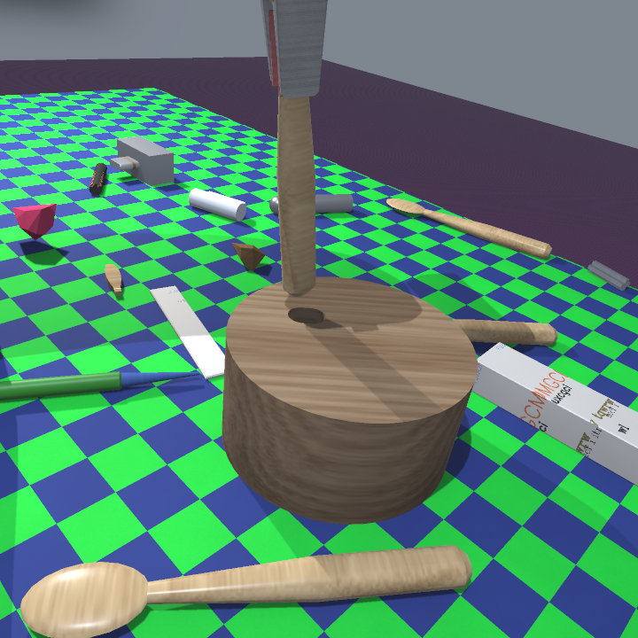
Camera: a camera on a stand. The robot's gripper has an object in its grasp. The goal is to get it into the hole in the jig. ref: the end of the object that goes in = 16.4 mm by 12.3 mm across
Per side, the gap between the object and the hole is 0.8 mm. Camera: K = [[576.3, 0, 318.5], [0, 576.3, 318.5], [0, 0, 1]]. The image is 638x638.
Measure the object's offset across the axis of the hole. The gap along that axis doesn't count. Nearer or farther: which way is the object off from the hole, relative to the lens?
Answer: Farther
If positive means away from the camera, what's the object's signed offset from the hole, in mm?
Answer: +7.4 mm
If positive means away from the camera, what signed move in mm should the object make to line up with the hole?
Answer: -7.4 mm
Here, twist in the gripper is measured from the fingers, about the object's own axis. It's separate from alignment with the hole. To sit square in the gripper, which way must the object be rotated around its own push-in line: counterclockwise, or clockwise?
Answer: It must be rotated clockwise, by 17 degrees.
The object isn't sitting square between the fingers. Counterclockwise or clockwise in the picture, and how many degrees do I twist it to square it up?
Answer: Clockwise, 17°
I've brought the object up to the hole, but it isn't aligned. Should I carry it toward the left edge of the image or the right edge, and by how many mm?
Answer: The right edge, 4.9 mm
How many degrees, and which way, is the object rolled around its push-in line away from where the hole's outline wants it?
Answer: 30° counterclockwise.
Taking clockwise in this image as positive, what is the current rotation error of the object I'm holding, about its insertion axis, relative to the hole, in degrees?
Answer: -30°
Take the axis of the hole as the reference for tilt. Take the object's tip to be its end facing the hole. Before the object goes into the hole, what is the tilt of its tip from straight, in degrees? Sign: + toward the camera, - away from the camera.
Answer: -8°
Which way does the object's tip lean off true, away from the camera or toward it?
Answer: Away
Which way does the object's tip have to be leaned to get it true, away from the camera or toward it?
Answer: Toward
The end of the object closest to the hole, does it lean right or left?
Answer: It leans right.
